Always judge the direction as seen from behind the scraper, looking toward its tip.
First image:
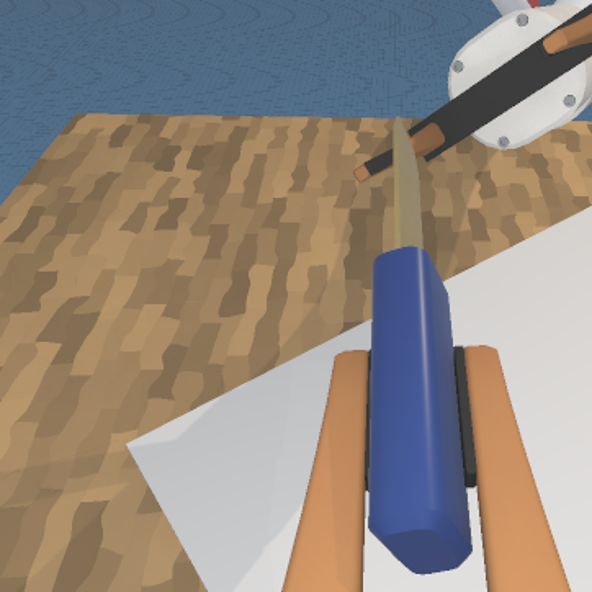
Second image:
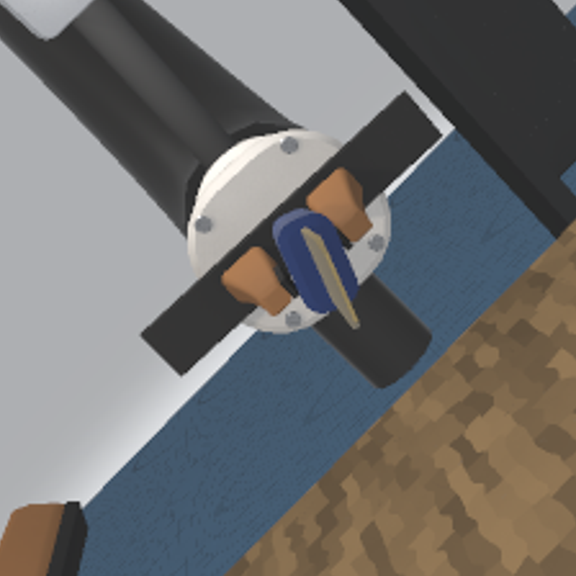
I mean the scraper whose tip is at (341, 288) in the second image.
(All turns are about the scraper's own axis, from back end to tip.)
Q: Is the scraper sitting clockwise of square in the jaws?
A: no
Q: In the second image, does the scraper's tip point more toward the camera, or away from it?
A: toward
